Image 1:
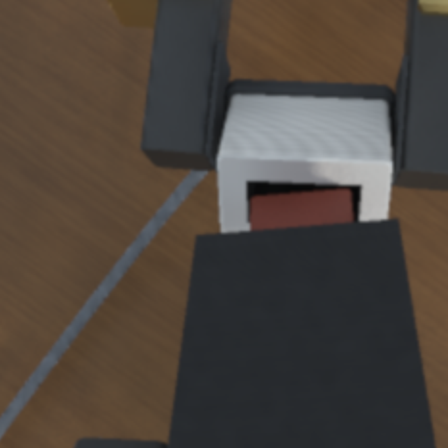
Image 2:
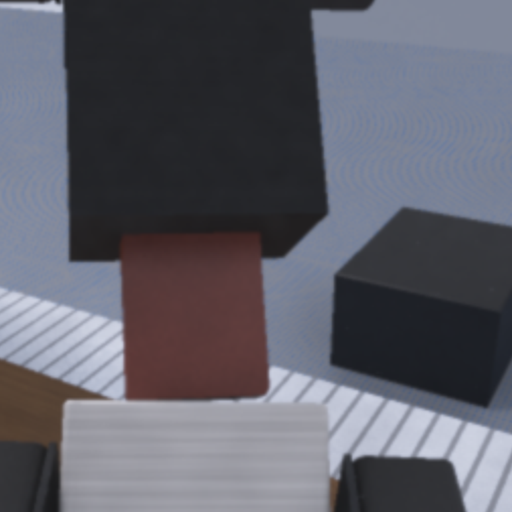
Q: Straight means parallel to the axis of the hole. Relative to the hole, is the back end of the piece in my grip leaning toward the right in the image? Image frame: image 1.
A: Yes
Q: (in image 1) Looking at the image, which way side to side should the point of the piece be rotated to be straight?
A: Right
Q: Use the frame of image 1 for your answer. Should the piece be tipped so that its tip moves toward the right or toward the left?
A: Its tip should move toward the right.
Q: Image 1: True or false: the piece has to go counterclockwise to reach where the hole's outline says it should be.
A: False.
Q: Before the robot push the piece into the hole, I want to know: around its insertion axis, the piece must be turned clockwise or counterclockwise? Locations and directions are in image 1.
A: Clockwise
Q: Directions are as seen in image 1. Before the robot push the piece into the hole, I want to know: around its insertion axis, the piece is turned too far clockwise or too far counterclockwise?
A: Too far counterclockwise
